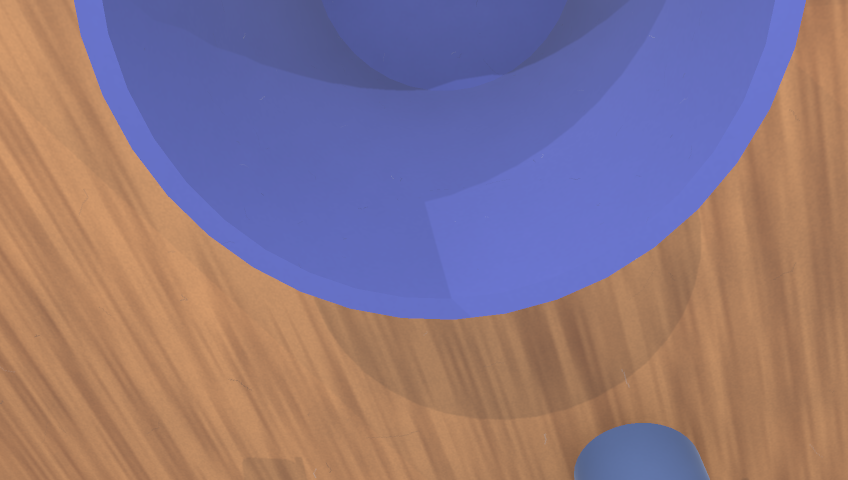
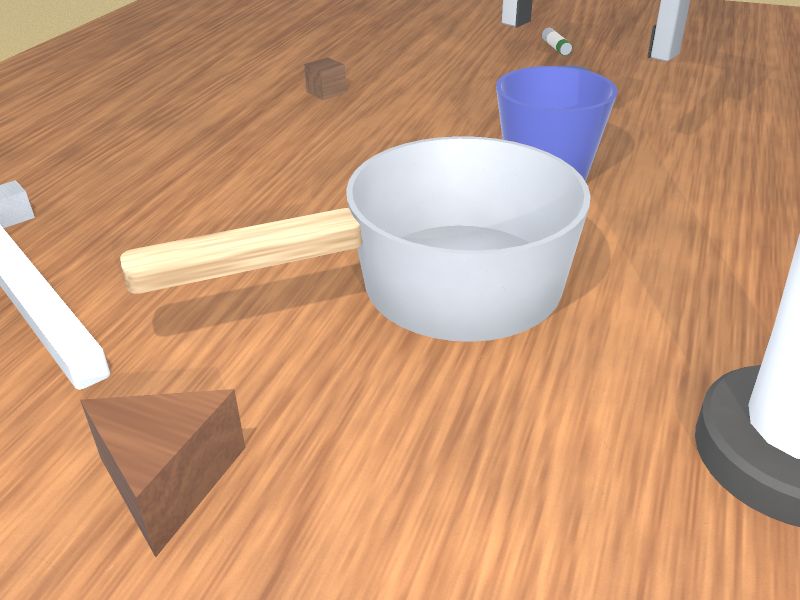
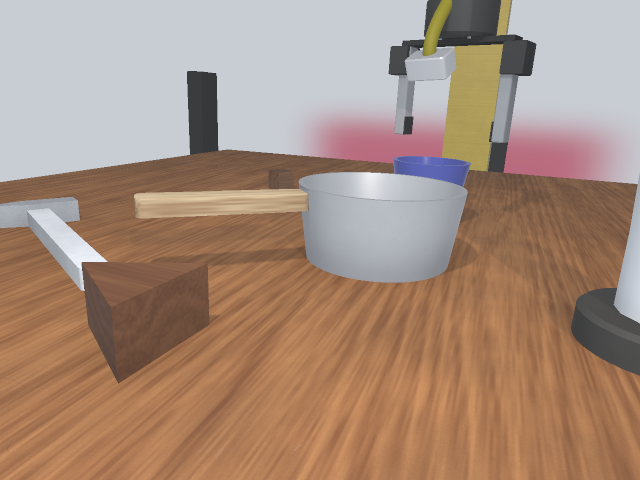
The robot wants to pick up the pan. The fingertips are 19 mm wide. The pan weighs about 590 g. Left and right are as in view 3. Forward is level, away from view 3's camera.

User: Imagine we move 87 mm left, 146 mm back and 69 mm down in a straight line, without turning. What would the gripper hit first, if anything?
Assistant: The pan
